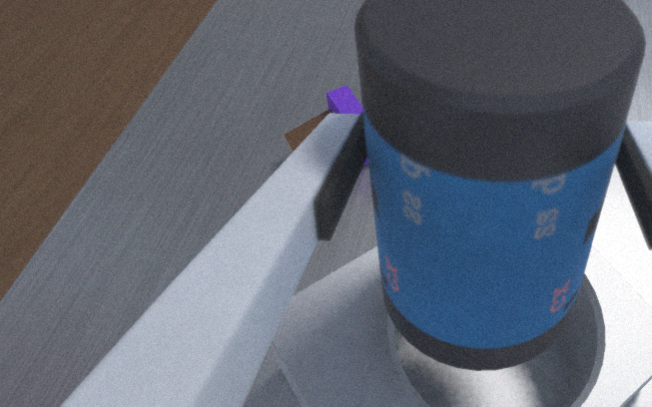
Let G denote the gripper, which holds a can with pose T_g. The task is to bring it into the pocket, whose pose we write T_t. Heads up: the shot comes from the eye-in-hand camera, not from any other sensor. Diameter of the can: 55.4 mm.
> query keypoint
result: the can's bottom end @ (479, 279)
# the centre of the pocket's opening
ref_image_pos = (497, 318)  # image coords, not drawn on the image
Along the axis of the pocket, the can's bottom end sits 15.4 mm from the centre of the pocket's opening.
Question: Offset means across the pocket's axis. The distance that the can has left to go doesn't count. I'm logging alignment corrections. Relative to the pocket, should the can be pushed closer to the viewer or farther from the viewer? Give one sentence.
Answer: It should be pushed closer to the viewer.

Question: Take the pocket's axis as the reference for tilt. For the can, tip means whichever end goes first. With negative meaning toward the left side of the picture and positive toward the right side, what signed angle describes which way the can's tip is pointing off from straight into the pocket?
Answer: +5°

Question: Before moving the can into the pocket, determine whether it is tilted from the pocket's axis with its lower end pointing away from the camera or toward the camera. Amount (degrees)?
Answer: Toward, 7°
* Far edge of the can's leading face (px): (499, 212)
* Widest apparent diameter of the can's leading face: 180 px
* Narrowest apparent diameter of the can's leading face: 155 px
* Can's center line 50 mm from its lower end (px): (489, 154)
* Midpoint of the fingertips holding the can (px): (491, 130)
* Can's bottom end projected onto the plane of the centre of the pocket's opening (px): (474, 301)
